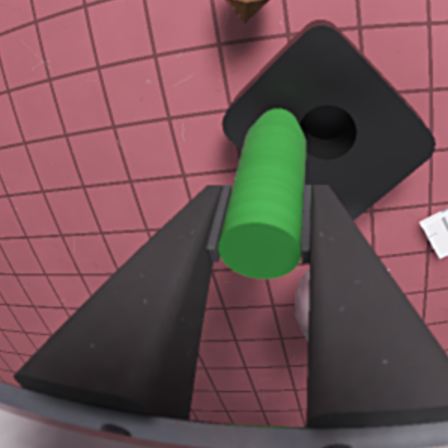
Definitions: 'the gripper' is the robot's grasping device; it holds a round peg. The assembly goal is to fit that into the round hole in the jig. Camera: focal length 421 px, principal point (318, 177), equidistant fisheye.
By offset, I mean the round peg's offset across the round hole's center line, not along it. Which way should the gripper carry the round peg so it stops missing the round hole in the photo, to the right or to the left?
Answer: It should carry it to the right.
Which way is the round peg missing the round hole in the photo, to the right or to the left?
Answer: It's missing it to the left.
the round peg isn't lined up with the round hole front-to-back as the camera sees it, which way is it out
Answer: forward, toward the camera
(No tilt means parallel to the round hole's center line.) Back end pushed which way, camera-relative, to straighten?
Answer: Toward the camera.
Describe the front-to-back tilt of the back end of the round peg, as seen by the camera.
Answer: Leaning away from the camera
